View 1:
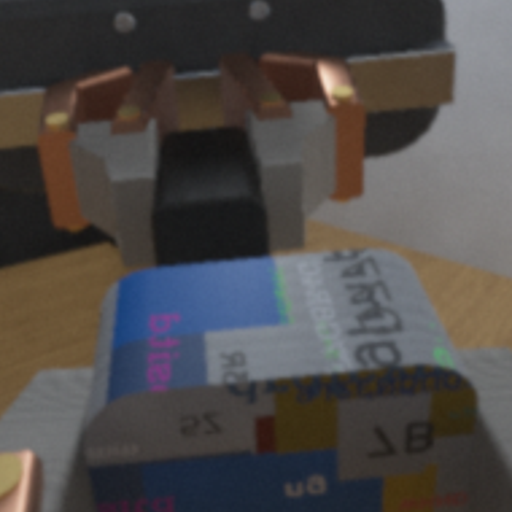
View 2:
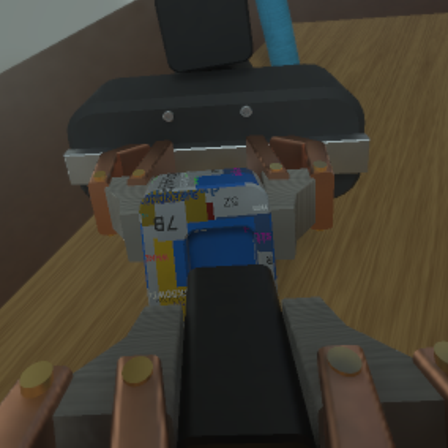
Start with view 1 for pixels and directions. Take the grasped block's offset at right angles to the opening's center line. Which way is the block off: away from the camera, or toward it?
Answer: toward
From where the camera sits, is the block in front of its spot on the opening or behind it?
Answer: in front
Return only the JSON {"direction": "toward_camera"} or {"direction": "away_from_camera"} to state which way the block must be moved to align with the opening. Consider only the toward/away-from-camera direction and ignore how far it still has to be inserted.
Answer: {"direction": "away_from_camera"}
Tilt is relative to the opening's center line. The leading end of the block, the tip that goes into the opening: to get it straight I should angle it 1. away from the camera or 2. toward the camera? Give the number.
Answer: 1
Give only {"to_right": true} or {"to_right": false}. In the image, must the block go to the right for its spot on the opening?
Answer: {"to_right": true}
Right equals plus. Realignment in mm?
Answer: 1.0 mm
